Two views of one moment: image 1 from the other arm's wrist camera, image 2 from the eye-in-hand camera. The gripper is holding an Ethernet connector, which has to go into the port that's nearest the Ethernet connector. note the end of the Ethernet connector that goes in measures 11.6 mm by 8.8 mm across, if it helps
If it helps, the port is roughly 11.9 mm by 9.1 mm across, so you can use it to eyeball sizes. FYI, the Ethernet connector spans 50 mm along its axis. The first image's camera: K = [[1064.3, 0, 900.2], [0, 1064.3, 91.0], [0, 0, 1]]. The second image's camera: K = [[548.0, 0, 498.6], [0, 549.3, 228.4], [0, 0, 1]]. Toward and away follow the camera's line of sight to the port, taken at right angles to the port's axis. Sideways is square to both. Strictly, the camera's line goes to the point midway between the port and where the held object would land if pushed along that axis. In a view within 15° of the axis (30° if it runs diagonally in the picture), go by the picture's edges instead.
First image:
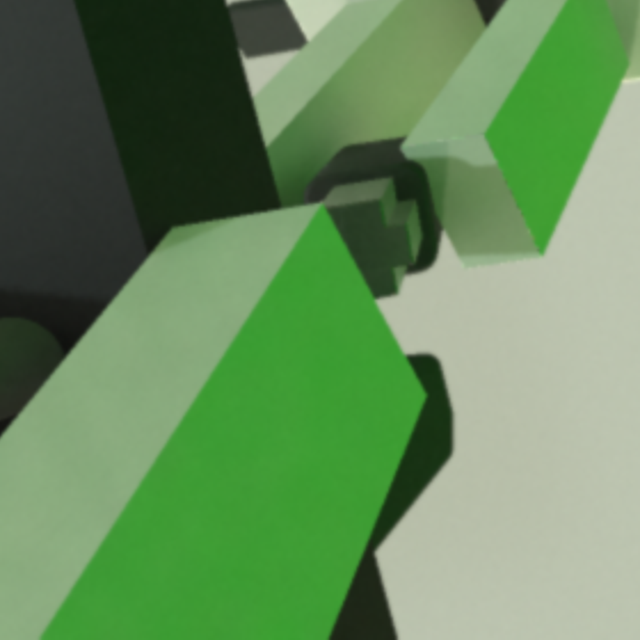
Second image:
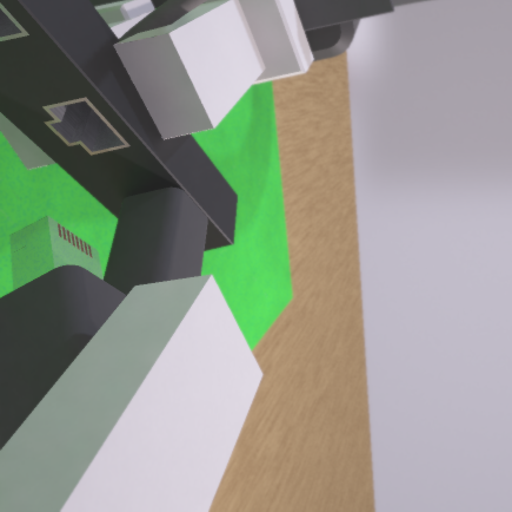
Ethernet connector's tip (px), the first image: (358, 253)
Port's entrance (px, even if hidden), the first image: (172, 285)
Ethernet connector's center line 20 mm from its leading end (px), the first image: (375, 218)
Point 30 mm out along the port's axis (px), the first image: (336, 202)
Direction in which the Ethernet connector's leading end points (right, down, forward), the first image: [0.36, 0.09, -0.93]
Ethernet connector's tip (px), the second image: (56, 242)
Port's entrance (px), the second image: (88, 127)
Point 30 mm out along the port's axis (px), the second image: (48, 246)
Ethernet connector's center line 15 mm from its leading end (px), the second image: (64, 302)
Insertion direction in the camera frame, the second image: [-0.22, -0.78, 0.59]
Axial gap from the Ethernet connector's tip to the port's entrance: 24.1 mm
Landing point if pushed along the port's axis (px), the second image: (86, 150)
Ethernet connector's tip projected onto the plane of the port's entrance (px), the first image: (232, 331)

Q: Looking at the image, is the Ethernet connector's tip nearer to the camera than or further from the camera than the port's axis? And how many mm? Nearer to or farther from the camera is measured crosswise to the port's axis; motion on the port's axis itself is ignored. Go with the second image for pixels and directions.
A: 6.6 mm further

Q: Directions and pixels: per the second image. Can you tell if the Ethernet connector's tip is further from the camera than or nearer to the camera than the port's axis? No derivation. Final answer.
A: Further

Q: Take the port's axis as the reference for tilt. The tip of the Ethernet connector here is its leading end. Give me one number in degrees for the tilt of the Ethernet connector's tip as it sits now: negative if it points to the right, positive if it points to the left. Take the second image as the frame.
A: +13°

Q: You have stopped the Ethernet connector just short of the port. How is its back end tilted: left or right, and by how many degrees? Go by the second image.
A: Right, 13°

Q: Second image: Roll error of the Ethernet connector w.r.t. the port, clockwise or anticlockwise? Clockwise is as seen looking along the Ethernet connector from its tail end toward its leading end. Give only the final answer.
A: Anticlockwise

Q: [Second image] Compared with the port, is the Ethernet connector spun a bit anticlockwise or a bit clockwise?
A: anticlockwise

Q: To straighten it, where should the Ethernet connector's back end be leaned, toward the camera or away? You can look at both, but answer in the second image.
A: It should be leaned away from the camera.

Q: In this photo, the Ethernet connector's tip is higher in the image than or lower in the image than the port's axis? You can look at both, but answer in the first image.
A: Lower

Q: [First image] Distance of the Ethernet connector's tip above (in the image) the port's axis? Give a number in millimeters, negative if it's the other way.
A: -6.3
